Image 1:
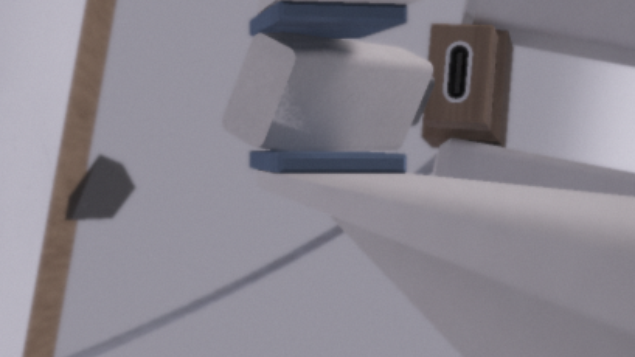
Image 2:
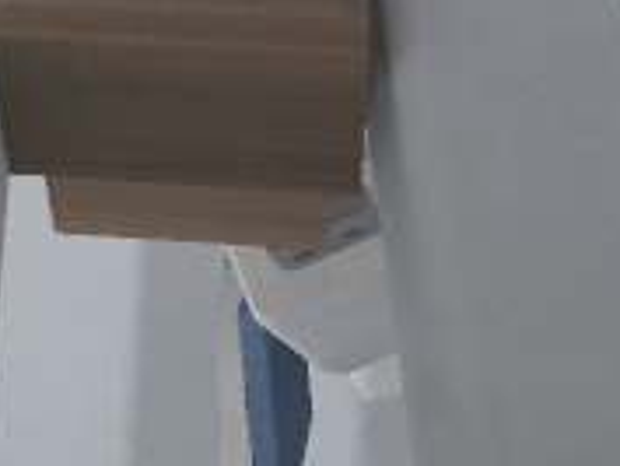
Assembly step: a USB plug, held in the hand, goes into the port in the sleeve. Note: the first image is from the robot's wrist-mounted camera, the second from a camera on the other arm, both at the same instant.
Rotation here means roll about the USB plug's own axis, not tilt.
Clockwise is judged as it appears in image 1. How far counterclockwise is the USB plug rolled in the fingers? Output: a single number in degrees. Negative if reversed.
-25
